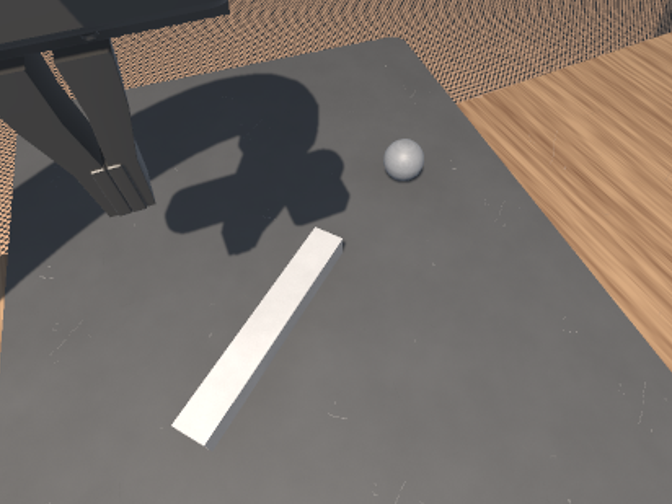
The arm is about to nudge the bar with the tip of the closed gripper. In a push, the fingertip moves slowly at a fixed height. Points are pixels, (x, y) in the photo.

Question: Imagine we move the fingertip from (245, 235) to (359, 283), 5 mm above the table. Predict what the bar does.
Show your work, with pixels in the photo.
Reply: In the photo, it goes mostly right.
The center of mass is at (270, 325).
The push's line passes above the center of mass.
Pushing right, above the center of mass, turns it clockwise.
Answer: It slides, and turns clockwise by about 35° (seen from above).
